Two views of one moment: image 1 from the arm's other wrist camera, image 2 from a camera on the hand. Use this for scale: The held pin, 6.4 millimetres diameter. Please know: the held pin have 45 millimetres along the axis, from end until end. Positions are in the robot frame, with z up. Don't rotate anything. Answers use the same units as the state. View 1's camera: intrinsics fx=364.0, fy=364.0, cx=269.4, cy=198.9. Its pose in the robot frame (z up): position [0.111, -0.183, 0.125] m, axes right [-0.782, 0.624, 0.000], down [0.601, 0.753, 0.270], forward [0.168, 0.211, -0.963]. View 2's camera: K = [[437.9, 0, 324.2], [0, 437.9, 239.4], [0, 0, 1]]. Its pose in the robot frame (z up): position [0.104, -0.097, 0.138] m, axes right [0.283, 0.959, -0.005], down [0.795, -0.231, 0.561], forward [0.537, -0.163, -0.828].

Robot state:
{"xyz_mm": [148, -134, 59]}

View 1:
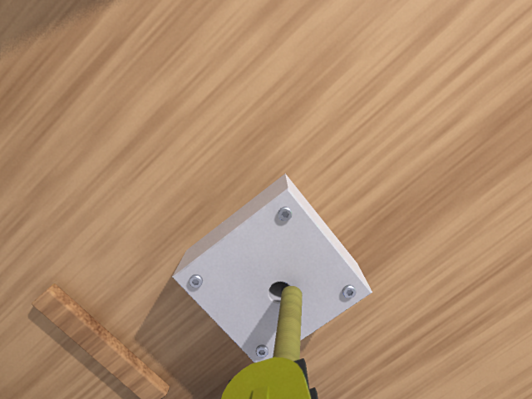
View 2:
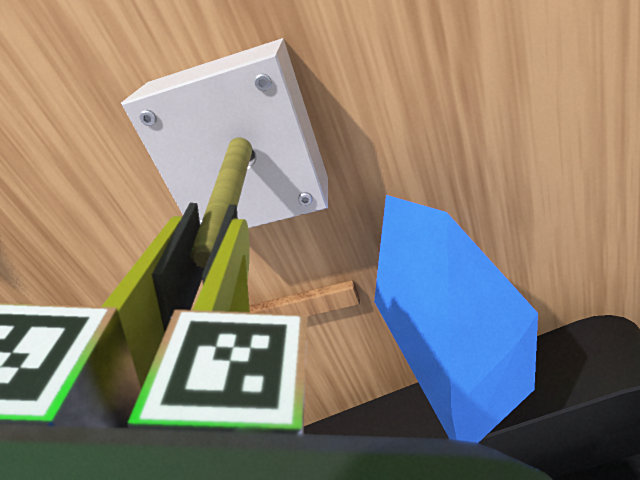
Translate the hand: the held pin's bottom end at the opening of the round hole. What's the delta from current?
[3, -1, -2]
